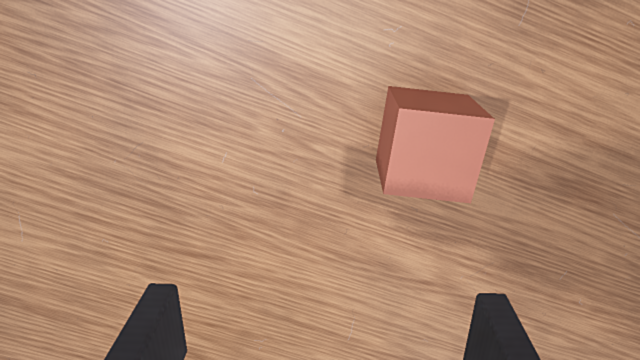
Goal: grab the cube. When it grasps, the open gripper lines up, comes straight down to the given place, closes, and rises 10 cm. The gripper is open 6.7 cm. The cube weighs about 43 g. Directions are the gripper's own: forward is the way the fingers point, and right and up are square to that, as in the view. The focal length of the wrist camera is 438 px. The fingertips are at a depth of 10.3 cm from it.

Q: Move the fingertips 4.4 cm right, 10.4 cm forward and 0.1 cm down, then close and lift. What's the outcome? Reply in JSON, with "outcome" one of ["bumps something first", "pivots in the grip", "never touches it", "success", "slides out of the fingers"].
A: {"outcome": "success"}

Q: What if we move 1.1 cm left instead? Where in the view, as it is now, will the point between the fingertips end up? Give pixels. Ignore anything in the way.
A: (278, 321)

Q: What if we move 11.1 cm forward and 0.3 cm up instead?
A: (329, 144)
